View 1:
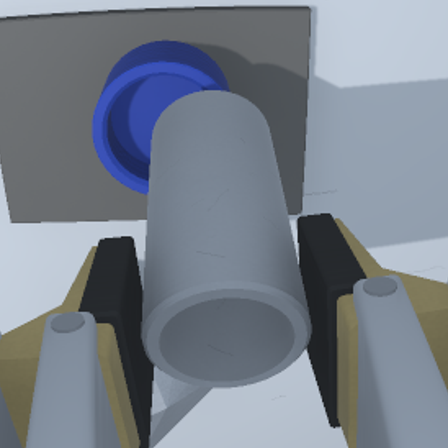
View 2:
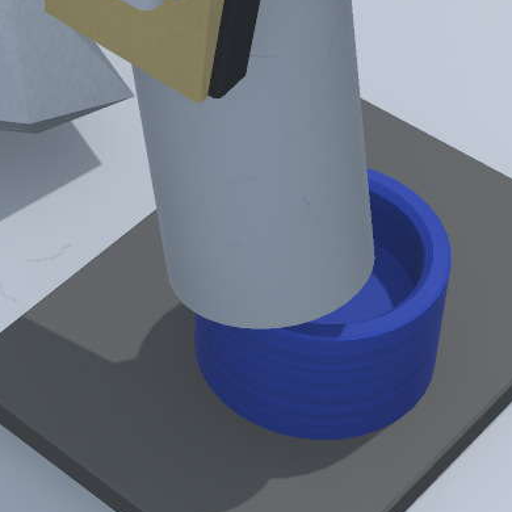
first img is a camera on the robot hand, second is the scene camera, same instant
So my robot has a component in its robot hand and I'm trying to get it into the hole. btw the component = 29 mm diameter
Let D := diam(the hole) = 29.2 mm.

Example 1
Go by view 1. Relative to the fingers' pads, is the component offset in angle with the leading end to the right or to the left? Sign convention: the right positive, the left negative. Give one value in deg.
2

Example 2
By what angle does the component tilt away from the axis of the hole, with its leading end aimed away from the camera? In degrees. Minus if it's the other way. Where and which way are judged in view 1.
-11

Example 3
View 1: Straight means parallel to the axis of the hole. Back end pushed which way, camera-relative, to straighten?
Toward the camera.

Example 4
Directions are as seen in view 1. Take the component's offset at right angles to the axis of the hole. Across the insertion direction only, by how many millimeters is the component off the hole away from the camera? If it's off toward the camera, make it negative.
+0.7 mm

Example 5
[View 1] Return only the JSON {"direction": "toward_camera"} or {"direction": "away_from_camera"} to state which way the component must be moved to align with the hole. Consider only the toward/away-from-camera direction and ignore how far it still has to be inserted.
{"direction": "toward_camera"}
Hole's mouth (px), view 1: [164, 132]
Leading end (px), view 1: [211, 142]
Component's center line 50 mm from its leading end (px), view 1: [223, 296]
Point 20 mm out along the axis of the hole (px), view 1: [161, 167]
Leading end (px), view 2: [269, 259]
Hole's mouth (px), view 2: [323, 243]
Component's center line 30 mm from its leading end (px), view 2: [246, 83]
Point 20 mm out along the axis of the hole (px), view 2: [332, 142]
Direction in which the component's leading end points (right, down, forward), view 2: [0.18, 0.82, 0.55]
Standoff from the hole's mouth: 5.1 mm
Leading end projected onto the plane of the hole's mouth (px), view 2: [268, 284]
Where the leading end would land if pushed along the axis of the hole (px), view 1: [210, 134]

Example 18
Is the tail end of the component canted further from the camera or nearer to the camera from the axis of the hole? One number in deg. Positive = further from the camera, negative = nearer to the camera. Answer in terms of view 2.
6

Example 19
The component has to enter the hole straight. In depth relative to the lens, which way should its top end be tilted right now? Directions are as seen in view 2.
Toward the lens

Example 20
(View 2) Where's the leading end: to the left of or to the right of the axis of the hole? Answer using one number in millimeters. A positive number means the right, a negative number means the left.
-7.3

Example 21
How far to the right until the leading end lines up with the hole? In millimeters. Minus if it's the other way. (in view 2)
7.3
